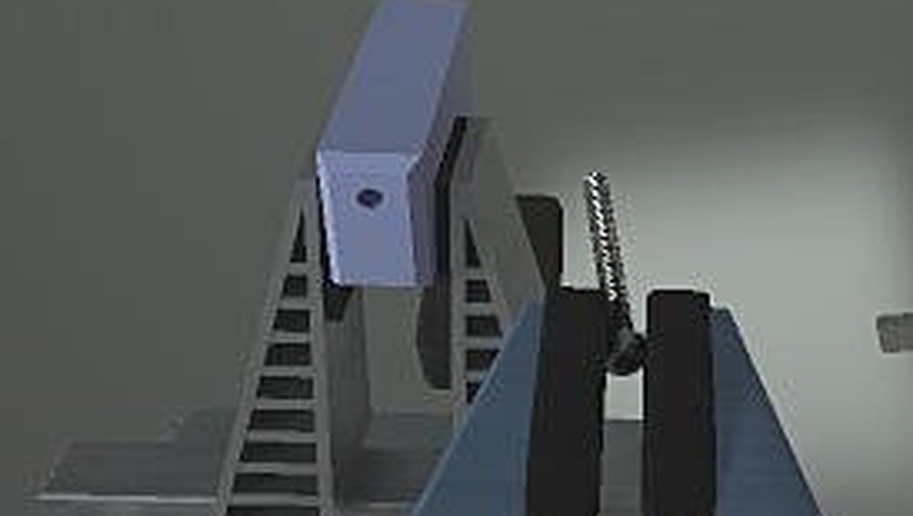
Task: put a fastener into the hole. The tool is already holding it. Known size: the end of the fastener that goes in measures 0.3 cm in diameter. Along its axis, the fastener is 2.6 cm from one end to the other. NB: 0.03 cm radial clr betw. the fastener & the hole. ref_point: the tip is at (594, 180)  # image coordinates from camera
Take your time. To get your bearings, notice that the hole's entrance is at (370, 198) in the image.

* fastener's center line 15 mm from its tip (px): (611, 278)
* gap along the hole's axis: 4.8 mm
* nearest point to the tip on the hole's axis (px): (361, 227)
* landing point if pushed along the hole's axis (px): (597, 153)
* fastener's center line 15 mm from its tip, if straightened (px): (586, 280)
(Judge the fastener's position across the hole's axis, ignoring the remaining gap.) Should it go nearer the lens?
No
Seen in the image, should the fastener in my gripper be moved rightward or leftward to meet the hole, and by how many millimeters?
Leftward, 27.2 mm
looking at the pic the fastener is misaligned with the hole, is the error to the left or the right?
to the right
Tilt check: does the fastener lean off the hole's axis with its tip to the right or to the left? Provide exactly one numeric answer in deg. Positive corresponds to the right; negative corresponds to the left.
-10
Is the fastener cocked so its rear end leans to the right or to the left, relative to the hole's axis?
right
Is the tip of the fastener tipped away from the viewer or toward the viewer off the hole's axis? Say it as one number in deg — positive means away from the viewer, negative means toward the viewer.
2
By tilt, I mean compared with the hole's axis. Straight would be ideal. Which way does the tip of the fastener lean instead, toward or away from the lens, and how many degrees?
Away from the lens, 2°
